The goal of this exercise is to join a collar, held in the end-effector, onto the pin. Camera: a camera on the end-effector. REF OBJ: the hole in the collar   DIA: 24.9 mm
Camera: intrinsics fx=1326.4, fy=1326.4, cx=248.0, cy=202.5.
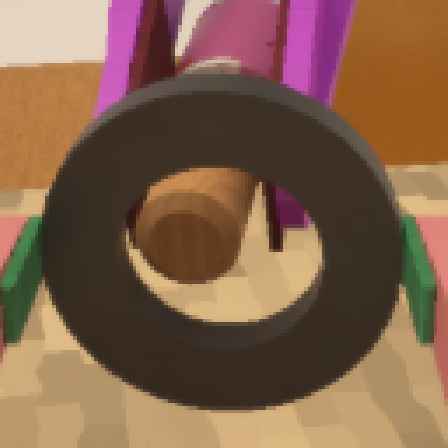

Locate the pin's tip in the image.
[185, 245]

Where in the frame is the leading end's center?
[224, 237]

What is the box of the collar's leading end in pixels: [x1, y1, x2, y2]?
[50, 72, 402, 384]

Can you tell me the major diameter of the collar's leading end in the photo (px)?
354 px

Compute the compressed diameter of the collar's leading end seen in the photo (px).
309 px

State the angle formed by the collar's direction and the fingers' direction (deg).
8 deg

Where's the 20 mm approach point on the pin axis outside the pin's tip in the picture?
[156, 331]

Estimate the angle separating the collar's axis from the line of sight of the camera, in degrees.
29 deg

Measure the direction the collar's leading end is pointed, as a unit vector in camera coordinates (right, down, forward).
[0.09, -0.45, 0.89]

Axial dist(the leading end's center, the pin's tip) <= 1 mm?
Yes

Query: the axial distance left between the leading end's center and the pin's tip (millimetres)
1 mm

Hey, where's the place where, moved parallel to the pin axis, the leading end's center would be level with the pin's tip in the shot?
[225, 233]

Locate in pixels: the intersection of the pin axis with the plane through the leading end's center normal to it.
[184, 249]

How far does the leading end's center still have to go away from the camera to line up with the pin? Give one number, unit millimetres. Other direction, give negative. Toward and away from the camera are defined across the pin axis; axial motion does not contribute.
3

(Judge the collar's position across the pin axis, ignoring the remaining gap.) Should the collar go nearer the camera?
No

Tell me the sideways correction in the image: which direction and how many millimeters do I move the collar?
Left, 4 mm

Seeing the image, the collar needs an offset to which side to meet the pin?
The left
